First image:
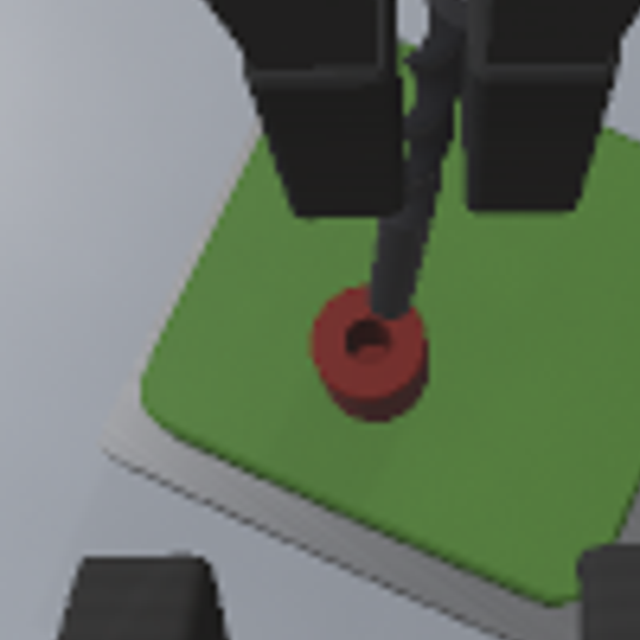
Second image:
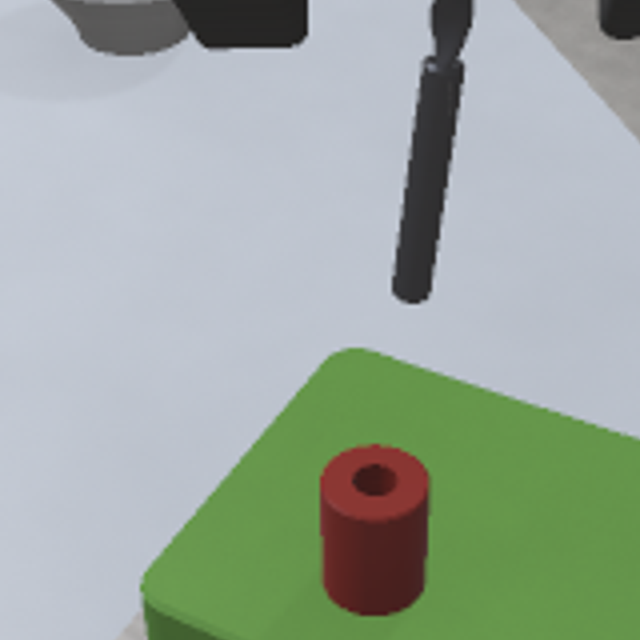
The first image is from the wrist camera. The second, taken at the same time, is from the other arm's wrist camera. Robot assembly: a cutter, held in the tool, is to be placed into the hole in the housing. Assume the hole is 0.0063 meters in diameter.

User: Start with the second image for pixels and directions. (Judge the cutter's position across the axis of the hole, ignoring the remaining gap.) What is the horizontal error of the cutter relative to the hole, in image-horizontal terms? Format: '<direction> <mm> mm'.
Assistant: right 4 mm

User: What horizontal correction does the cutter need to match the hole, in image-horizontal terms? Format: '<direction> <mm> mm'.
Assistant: left 4 mm

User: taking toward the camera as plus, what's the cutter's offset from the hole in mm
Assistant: +3 mm

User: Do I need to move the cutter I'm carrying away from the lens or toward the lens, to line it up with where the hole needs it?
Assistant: I need to move it away from the lens.

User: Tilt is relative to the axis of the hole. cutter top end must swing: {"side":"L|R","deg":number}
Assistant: {"side":"L","deg":5}

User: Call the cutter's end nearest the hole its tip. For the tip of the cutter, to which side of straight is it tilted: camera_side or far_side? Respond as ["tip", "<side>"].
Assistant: ["tip", "camera_side"]
